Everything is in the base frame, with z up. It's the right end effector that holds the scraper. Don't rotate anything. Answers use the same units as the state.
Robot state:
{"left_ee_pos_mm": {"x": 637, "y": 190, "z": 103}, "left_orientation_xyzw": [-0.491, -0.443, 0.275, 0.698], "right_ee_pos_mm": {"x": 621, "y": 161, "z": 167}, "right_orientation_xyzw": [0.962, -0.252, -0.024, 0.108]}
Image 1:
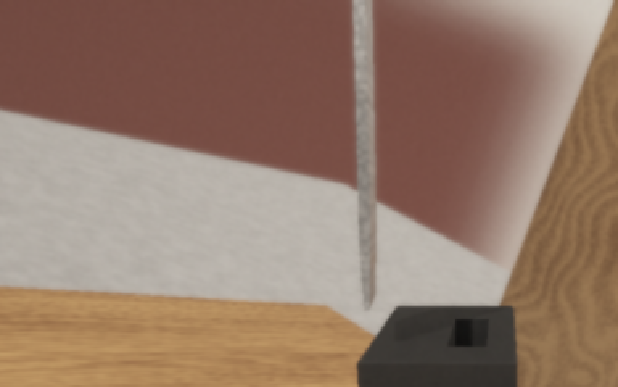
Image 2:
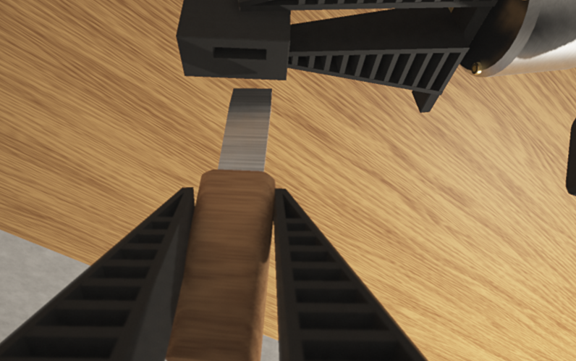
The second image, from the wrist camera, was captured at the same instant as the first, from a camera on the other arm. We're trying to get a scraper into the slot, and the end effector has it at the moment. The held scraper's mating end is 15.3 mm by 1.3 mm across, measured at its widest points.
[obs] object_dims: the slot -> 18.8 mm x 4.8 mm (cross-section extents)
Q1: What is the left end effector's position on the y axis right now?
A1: 190 mm
